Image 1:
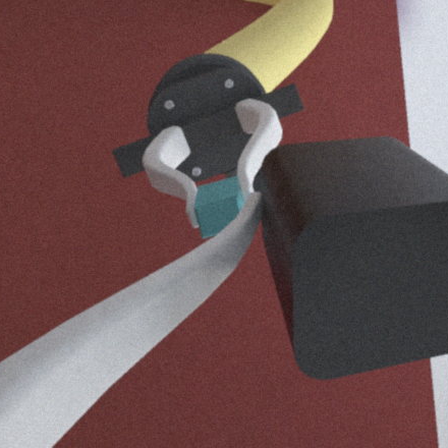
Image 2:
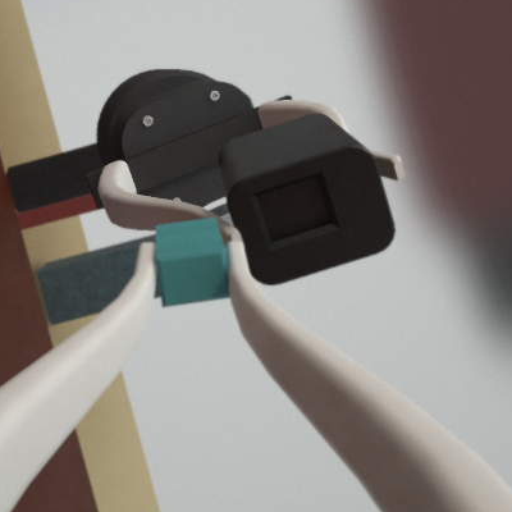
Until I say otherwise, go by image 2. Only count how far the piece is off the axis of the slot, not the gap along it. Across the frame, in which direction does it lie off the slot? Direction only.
left
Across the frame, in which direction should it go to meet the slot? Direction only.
right
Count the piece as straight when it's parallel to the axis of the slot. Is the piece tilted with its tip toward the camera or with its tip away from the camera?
It's tilted 2° with its tip away from the camera.
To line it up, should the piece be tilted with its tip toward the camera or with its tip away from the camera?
Tilt it 2° with its tip toward the camera.
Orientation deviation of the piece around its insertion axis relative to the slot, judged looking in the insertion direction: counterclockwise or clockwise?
clockwise
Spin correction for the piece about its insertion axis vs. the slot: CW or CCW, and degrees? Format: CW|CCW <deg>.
CCW 11
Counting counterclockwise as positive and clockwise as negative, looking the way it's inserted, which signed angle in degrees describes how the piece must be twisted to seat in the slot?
11°
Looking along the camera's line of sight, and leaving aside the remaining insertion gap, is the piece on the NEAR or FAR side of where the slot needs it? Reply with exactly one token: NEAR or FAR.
NEAR
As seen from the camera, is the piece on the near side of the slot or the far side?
near
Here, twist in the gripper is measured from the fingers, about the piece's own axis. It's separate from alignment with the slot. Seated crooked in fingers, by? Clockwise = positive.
-7°
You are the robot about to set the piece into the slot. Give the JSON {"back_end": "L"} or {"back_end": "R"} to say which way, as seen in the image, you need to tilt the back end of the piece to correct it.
{"back_end": "L"}
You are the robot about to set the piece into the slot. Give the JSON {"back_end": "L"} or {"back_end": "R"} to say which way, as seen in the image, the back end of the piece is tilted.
{"back_end": "R"}
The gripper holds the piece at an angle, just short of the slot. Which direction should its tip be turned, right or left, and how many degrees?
Right, 3 degrees
